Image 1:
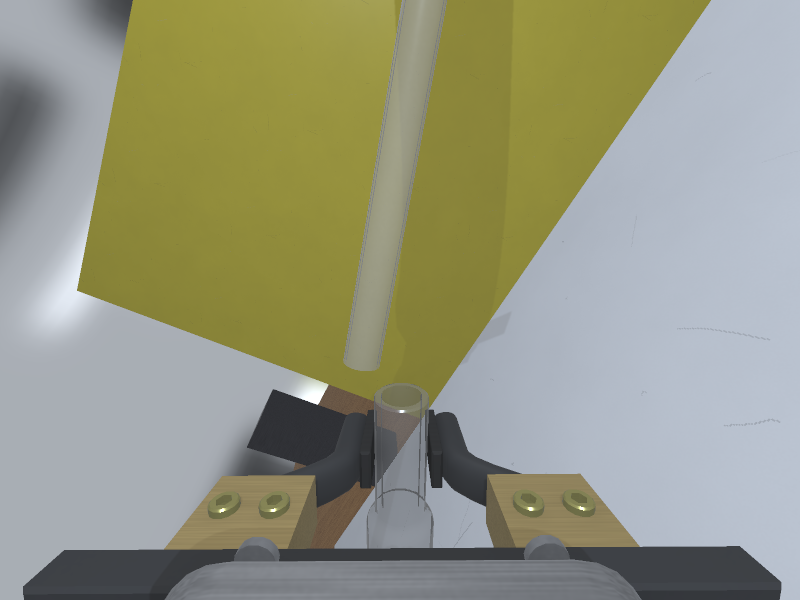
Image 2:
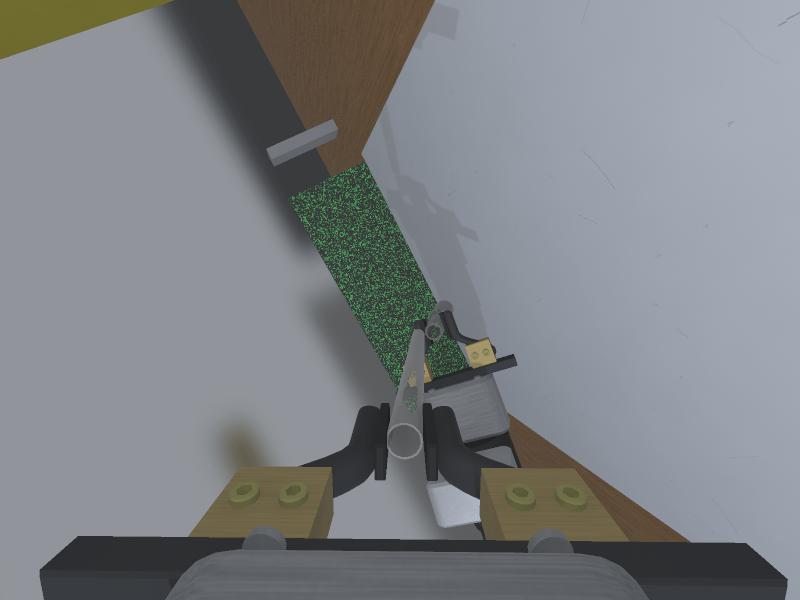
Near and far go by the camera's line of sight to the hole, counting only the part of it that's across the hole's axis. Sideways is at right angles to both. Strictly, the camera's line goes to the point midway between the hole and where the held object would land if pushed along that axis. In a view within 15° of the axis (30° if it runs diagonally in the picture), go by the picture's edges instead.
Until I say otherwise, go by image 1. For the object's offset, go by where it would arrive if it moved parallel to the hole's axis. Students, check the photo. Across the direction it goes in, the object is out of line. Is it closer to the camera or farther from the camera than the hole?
Farther
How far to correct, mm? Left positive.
-9 mm
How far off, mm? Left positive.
9 mm
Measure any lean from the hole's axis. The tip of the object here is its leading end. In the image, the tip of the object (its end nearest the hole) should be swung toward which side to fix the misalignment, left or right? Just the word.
right
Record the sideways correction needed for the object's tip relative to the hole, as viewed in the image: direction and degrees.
Right, 10°
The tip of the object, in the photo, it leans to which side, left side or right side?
left
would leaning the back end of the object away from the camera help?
no
